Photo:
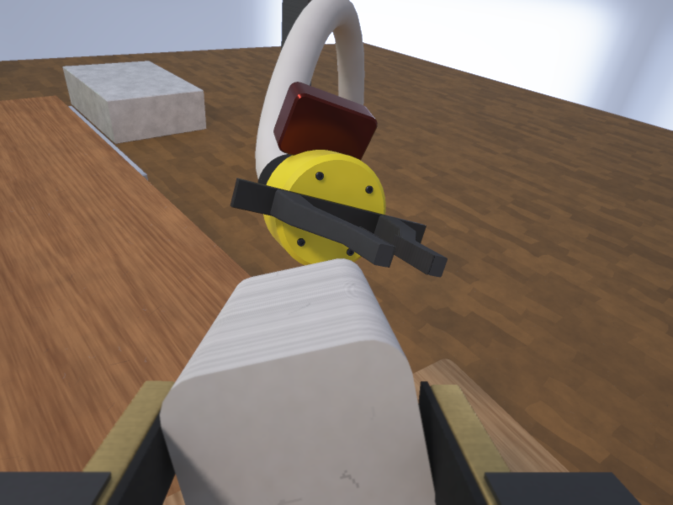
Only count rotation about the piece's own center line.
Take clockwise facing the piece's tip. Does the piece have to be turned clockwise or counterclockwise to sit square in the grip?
Counterclockwise
